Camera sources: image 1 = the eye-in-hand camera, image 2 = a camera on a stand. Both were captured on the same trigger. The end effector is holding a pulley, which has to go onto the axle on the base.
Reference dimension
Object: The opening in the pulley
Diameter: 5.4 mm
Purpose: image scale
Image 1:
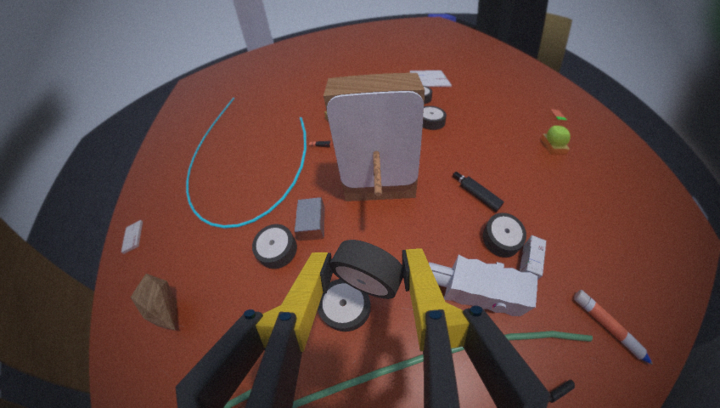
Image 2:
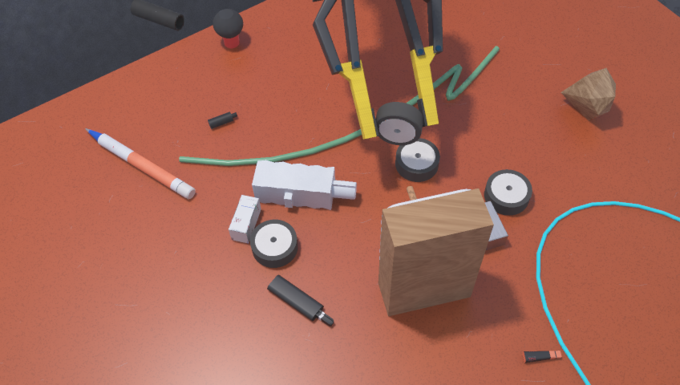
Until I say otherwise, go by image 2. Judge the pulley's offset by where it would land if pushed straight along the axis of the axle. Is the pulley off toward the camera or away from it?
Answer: toward
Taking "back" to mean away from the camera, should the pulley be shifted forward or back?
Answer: back
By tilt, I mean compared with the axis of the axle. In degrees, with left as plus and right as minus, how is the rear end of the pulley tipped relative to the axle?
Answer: -24.3°
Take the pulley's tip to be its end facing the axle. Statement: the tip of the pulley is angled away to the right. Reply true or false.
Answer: false
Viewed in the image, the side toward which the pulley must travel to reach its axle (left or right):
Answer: Left
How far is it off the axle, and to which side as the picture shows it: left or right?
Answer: 5.9 mm to the right
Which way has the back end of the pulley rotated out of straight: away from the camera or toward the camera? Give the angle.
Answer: Away from the camera, 7.3°
